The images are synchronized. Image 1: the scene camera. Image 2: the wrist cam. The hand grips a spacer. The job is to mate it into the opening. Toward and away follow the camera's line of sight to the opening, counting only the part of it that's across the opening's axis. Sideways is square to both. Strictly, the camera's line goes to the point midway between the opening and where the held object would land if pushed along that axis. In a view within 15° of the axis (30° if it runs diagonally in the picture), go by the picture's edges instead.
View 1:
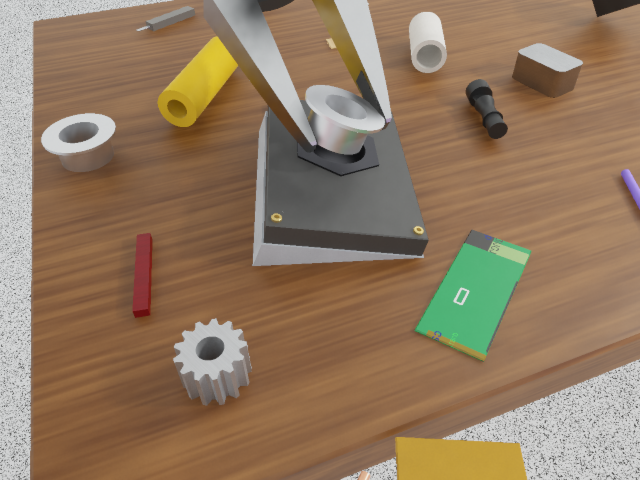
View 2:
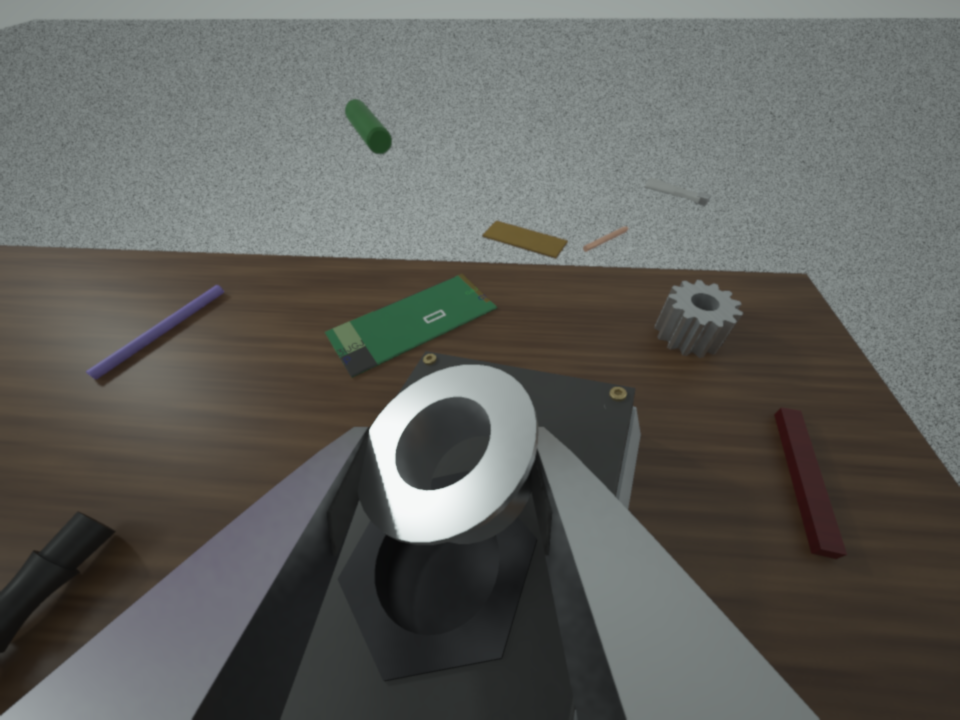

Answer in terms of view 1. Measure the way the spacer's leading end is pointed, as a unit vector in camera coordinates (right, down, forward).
[-0.34, 0.73, 0.58]
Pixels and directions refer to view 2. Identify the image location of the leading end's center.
(472, 477)
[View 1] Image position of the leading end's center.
(333, 137)
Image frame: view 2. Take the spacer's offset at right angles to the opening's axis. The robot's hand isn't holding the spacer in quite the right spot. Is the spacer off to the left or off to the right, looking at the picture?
It's off to the right.
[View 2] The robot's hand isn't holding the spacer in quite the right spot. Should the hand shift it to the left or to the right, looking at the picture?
It should shift it to the left.
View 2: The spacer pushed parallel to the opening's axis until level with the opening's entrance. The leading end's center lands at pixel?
(484, 506)
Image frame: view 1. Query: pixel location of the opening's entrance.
(337, 146)
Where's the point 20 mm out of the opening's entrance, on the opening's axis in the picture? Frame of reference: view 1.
(343, 119)
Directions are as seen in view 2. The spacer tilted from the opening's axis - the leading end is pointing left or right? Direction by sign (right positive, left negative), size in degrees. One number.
10
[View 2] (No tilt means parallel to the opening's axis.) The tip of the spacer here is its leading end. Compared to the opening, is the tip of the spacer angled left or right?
Right.
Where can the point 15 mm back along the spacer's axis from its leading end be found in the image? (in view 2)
(450, 451)
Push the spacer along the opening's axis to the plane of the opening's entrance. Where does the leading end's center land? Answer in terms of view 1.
(327, 162)
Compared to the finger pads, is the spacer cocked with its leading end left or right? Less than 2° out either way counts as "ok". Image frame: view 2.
Right
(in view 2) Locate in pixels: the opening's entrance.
(436, 558)
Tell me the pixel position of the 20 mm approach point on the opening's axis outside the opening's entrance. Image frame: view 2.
(416, 532)
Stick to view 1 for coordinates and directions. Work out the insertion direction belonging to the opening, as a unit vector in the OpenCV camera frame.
[-0.17, 0.71, 0.68]
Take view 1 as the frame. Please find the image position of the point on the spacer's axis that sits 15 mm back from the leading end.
(342, 115)
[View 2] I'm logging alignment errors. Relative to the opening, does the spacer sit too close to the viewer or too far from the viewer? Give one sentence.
It sits too far from the viewer.
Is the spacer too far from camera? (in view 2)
Yes
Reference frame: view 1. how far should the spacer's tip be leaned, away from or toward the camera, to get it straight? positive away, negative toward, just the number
+7°
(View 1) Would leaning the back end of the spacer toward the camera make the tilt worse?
No
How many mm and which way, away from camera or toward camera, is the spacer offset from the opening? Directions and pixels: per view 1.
20.5 mm toward the camera.
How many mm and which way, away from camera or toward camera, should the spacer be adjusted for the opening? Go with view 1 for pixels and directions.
20.5 mm away from the camera.
